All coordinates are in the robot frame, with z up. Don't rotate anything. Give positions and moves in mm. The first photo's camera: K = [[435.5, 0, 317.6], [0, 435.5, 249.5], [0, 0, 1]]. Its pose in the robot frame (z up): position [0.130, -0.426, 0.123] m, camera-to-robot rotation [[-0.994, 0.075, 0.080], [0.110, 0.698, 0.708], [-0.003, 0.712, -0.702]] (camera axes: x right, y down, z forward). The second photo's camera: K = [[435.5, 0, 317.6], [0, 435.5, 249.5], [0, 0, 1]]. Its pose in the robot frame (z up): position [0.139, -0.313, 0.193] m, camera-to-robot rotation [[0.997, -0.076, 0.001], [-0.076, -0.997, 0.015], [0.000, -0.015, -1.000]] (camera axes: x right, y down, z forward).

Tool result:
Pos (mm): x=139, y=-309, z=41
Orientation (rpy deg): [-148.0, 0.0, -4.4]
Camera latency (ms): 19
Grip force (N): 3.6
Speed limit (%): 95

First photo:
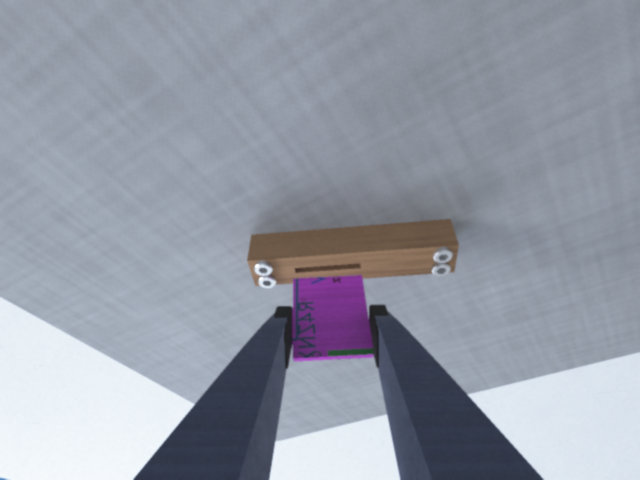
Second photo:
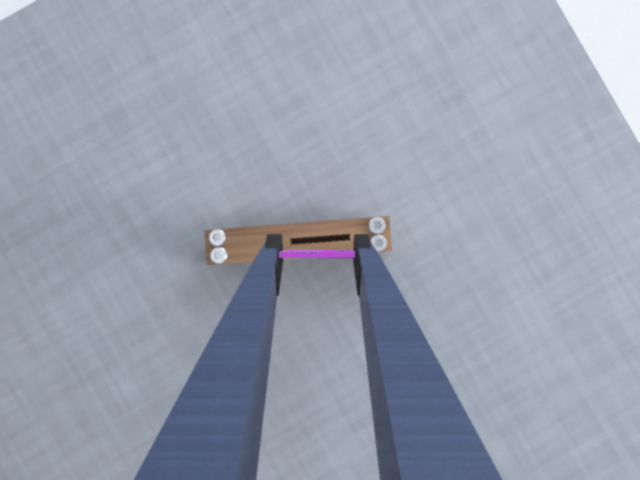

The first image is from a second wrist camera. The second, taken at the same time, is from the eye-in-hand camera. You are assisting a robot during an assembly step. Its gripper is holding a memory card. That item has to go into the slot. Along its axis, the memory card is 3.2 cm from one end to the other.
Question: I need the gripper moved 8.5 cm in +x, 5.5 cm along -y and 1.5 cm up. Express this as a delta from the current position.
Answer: x=85, y=-55, z=15
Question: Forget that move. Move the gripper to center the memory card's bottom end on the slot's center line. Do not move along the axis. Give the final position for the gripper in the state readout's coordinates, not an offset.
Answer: x=139, y=-303, z=41
